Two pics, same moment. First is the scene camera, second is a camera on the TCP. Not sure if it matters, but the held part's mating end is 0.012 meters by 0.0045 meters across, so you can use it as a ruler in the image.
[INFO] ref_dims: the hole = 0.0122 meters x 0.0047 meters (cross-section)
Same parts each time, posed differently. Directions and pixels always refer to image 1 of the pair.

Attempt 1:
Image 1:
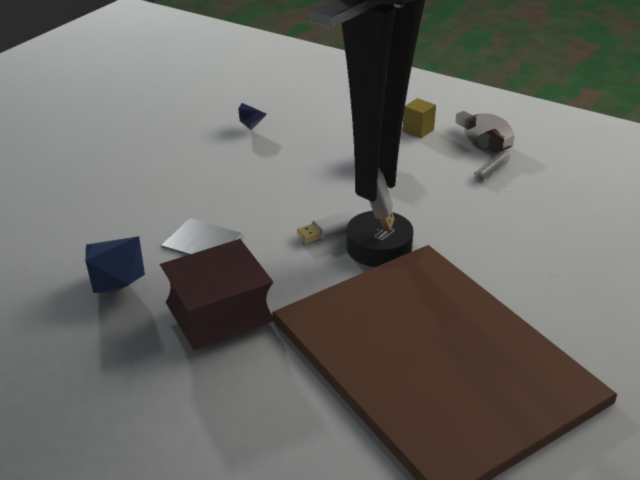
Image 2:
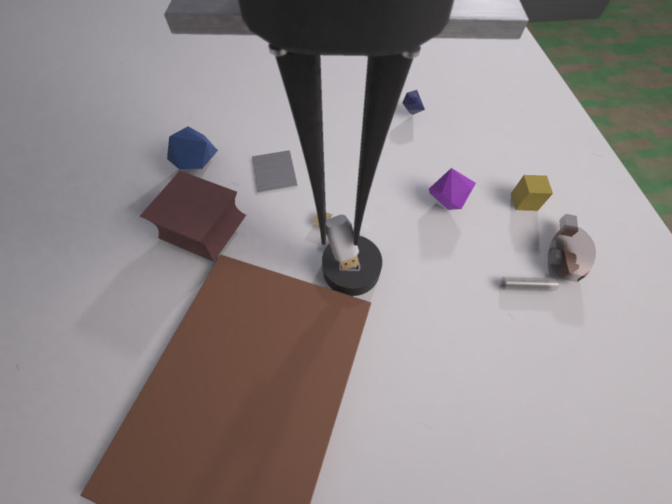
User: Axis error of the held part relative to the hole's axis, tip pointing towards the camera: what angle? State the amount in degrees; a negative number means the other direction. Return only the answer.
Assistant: -5
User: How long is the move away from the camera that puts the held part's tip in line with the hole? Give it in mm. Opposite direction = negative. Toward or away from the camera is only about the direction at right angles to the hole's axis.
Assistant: 1.7
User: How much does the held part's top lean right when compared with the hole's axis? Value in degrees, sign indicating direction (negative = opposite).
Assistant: -17
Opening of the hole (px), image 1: [384, 233]

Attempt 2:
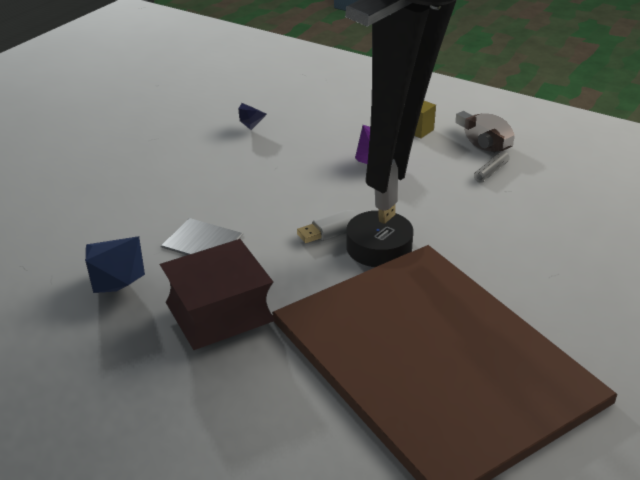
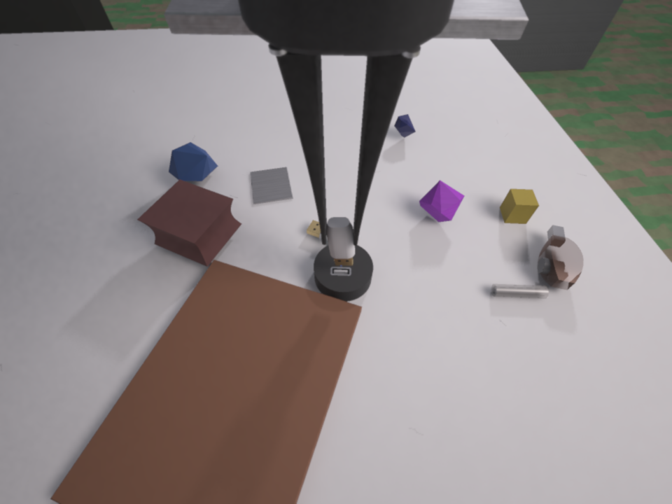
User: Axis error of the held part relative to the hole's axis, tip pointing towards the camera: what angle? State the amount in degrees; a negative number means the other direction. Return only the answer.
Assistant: -5
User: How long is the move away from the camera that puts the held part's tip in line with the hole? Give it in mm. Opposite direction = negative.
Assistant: -1.7
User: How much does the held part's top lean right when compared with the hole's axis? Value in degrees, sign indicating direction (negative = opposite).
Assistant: -4
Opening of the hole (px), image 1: [384, 233]

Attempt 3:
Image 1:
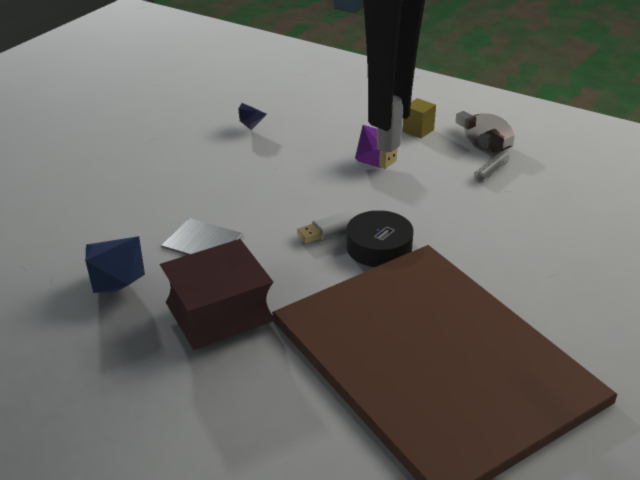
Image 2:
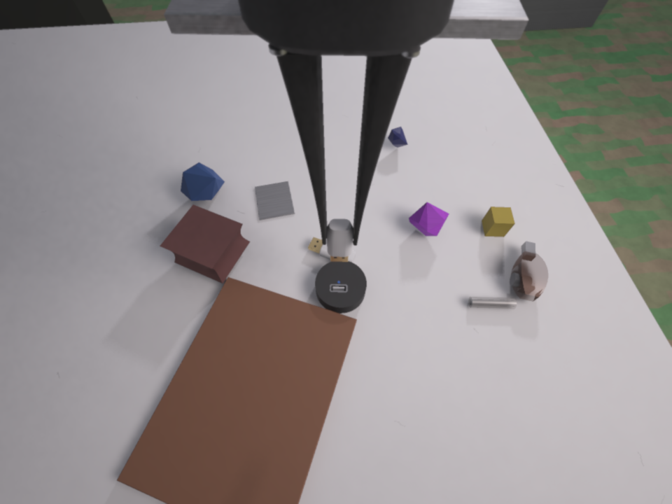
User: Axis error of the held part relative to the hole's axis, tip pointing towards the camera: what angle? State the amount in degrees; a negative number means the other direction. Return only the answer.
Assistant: 0
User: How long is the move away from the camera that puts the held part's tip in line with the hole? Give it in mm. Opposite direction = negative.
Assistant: 0.0
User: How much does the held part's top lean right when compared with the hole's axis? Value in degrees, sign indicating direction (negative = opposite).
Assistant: 0
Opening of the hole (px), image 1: [384, 233]

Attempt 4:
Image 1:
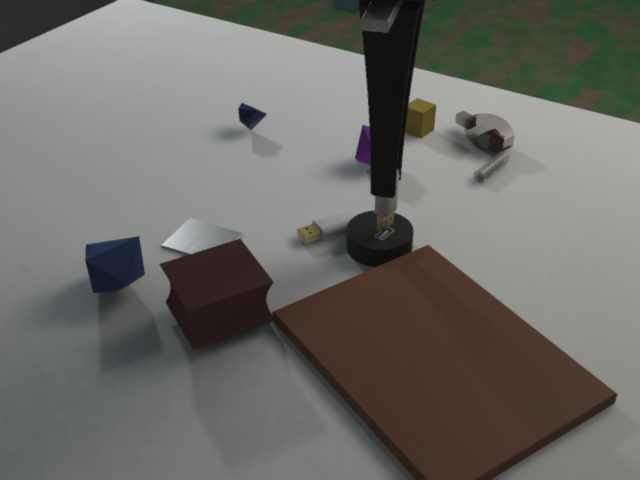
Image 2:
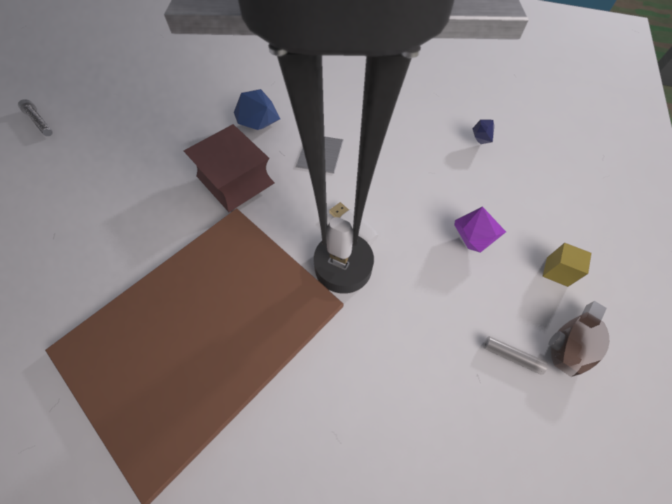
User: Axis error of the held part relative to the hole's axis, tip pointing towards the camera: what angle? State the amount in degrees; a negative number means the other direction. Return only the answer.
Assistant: 0
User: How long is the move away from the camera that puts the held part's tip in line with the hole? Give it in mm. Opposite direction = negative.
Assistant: 0.0
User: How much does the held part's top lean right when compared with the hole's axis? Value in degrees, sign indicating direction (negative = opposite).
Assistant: 0
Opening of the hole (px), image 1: [384, 233]

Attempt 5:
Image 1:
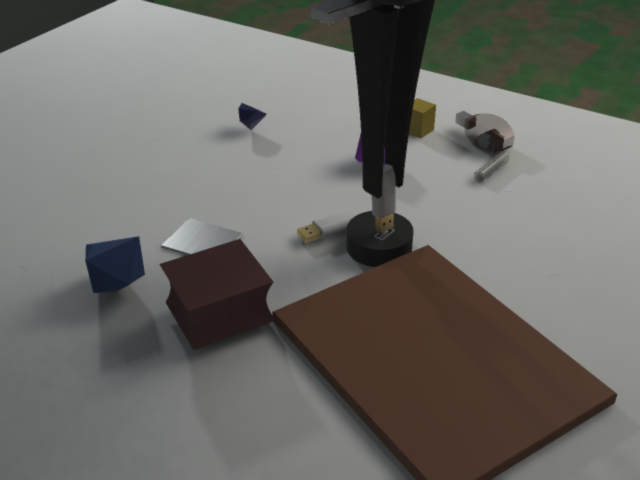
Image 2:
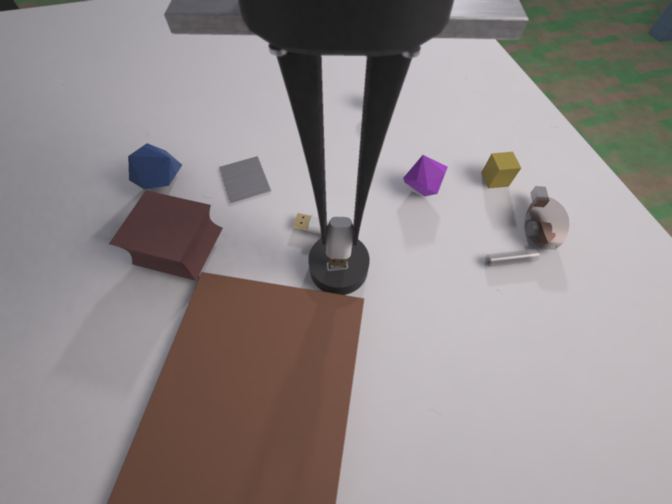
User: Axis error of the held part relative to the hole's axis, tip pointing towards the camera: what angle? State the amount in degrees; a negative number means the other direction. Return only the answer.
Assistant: 7
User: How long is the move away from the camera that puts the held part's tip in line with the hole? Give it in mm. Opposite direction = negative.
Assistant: 0.1
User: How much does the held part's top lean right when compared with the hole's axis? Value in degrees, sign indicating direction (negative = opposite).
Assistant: -4
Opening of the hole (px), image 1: [384, 233]

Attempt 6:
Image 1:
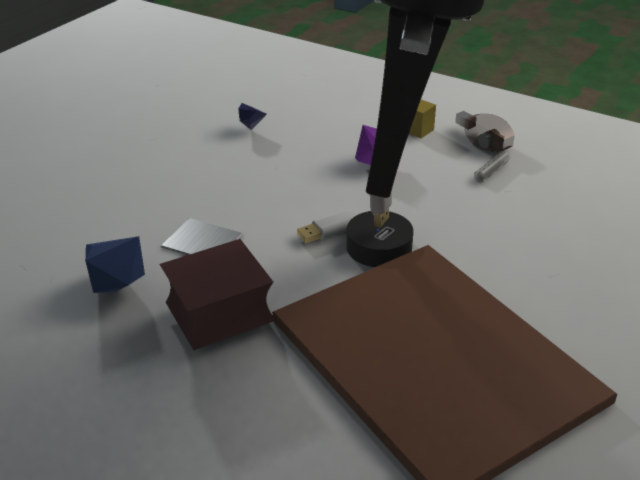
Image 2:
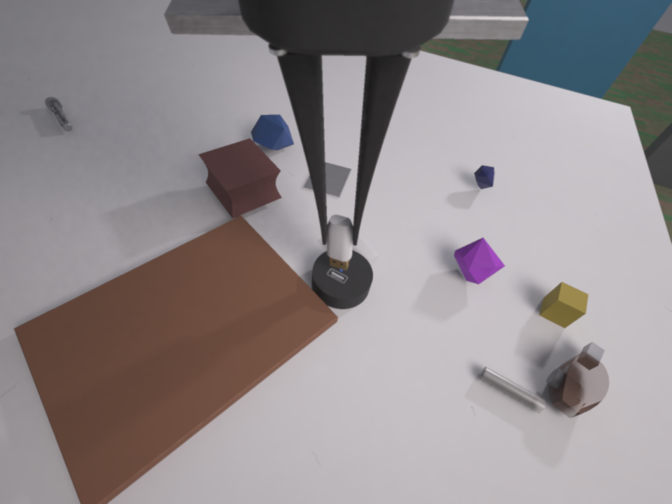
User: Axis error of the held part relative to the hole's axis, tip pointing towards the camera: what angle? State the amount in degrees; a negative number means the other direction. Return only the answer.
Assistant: -5
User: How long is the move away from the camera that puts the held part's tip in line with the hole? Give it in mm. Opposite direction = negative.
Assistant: -0.5
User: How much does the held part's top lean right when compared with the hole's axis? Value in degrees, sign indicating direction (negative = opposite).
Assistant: -3
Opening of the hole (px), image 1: [384, 233]
